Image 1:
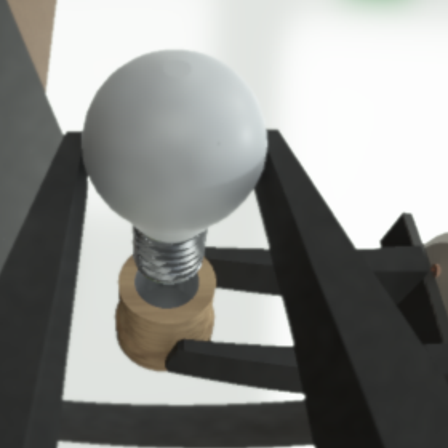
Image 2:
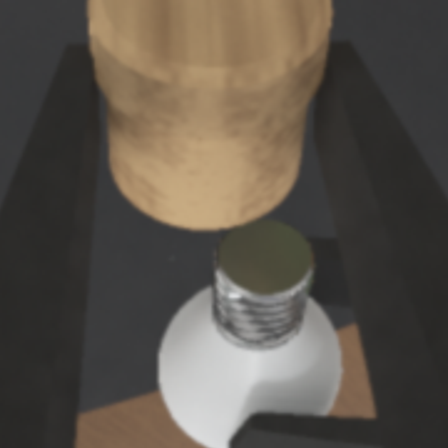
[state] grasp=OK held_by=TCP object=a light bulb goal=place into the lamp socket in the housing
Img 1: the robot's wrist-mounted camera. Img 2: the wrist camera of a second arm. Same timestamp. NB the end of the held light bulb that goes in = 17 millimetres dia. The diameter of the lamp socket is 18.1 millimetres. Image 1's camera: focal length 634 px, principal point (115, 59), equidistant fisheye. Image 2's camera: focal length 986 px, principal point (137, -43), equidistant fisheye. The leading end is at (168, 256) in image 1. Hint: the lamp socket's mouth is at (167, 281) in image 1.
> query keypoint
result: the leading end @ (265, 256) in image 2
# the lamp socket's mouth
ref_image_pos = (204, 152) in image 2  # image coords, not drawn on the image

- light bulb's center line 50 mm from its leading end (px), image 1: (176, 93)
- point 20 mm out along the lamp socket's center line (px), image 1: (169, 238)
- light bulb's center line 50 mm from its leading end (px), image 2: (246, 394)
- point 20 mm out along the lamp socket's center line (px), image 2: (201, 235)
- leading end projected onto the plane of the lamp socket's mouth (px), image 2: (278, 147)
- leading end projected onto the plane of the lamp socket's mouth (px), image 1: (164, 314)

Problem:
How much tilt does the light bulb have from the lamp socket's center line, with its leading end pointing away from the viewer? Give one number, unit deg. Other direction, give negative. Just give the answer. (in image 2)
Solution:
0

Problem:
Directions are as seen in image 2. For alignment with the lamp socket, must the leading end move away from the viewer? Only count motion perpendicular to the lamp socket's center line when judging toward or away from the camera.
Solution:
no

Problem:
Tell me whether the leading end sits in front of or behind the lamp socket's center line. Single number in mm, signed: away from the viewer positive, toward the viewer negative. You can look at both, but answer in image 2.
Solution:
+2.1

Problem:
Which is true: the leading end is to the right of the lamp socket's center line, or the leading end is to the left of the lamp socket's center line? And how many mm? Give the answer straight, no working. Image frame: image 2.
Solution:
right, 10.6 mm

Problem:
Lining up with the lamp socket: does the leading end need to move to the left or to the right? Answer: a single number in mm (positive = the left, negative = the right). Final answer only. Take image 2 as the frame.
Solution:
+10.6
